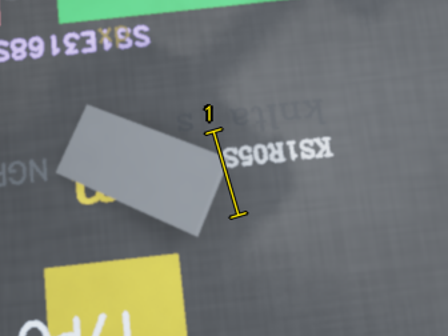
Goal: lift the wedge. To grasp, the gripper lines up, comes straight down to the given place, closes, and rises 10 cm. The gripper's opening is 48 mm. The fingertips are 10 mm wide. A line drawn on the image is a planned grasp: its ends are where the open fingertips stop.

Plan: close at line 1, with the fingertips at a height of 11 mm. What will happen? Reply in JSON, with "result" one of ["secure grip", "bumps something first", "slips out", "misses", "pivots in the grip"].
{"result": "slips out"}
